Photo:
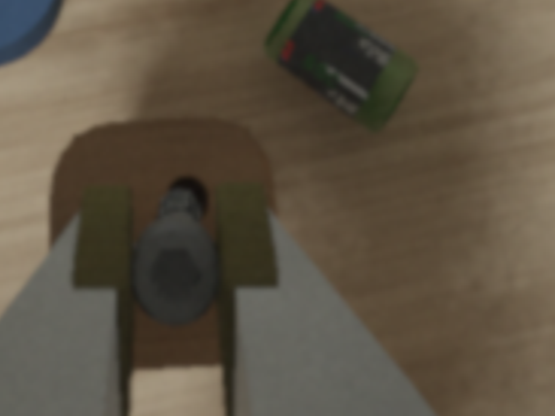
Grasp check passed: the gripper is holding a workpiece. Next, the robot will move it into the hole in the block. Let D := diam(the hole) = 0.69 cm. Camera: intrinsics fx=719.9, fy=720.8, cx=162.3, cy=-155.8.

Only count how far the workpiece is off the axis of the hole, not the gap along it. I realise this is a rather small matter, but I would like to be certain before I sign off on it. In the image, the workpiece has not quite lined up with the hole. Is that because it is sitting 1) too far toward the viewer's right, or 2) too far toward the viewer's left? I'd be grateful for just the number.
2
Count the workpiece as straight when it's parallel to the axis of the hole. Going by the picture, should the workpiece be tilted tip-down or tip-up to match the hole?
tip-down
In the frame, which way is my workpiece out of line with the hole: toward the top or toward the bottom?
bottom
